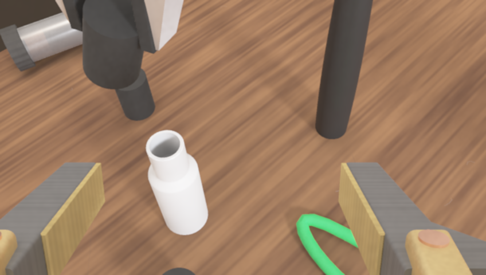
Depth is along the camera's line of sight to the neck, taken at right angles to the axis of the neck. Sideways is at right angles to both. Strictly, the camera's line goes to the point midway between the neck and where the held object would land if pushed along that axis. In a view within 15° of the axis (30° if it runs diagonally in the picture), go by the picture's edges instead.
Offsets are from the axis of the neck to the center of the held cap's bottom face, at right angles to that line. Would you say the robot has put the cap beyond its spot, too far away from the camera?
Yes

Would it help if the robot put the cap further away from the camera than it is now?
No

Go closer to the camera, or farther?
Closer.

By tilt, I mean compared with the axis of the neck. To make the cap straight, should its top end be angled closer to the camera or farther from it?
It should be angled farther from the camera.

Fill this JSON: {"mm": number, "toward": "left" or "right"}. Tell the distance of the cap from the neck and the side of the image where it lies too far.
{"mm": 9.9, "toward": "left"}

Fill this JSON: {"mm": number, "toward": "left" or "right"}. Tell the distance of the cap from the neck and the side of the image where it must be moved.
{"mm": 9.9, "toward": "right"}

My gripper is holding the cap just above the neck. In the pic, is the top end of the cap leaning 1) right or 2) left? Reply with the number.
1

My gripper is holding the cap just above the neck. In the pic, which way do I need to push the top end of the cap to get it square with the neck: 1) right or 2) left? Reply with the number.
2

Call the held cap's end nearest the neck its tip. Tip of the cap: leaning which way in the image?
Left
